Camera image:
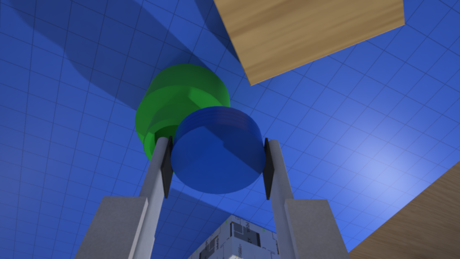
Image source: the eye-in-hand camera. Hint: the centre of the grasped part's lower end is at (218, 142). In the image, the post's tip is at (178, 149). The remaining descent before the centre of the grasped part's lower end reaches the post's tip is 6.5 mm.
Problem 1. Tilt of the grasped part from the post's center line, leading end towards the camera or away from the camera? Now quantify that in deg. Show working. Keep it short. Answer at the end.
If it were straight, the grasped part would be seen about 37° from end-on
It's seen about 39° from end-on
Its back end leans 39 - 37 = 2° away from the camera, so its leading end points towards the camera
Answer: towards, 2°
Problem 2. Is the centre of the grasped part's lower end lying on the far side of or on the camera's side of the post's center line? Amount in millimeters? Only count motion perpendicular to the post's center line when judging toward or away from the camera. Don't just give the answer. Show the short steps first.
Leading end at (218, 142), post at (178, 149)
Gap along the axis ≈ 6.5 mm
Pushed straight on, it lands at (218, 136)
Its miss has a component of 18.2 px towards the camera
Scale that way ≈ 1.37 px/mm
Offset = 18.2 / 1.37 = 13.3 mm
Answer: camera's side, 13.3 mm
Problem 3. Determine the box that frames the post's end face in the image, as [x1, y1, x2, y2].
[144, 120, 212, 174]
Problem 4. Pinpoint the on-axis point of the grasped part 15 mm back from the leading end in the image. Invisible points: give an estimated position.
(218, 161)
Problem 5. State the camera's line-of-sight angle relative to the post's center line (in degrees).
39°
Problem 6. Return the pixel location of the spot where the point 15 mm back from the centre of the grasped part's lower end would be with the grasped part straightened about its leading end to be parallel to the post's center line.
(217, 160)
